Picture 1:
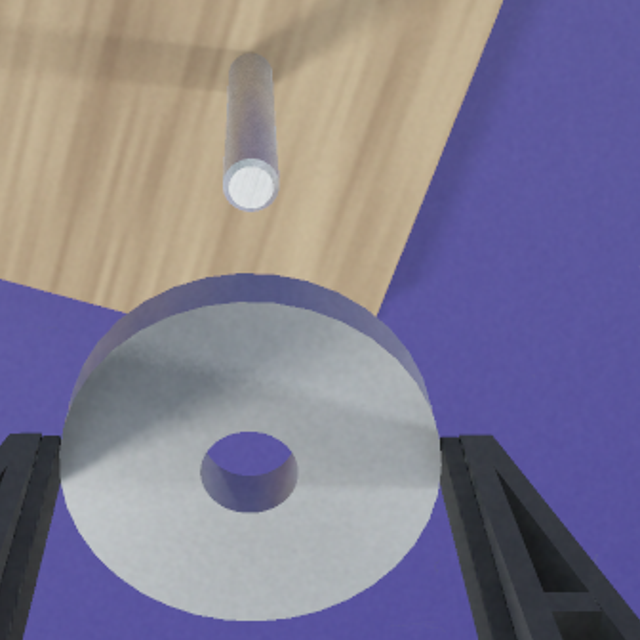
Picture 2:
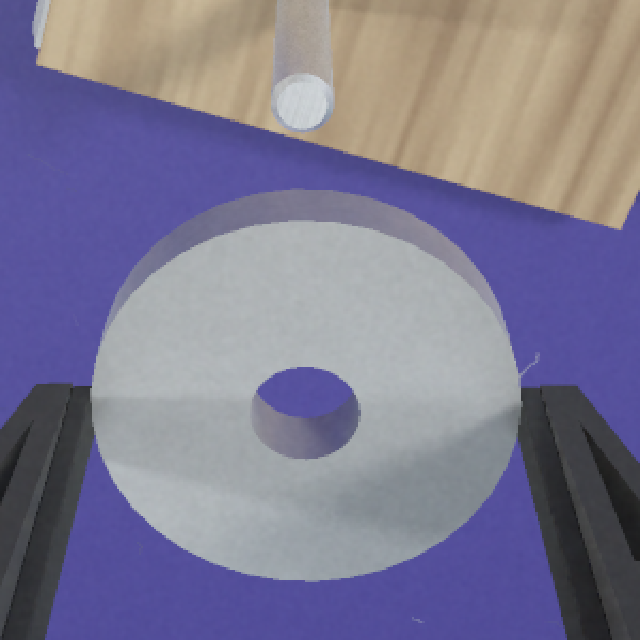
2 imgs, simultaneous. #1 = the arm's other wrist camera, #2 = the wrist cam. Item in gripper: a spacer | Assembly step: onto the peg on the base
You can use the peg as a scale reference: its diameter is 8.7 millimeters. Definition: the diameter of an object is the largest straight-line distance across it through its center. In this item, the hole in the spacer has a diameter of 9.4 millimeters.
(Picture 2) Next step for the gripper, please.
It's lined up and straight, so push it straight on.
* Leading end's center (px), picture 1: (249, 436)
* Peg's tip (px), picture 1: (251, 187)
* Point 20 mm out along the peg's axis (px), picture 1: (251, 240)
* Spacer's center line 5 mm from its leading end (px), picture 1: (249, 465)
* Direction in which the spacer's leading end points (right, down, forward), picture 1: [0.03, -0.45, 0.89]
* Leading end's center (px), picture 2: (304, 373)
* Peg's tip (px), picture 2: (302, 105)
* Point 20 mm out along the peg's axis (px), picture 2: (302, 163)
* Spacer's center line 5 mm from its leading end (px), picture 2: (304, 405)
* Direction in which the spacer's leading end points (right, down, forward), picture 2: [0.03, -0.45, 0.89]
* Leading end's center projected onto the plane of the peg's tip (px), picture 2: (304, 104)
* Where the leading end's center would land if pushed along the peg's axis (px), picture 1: (249, 189)
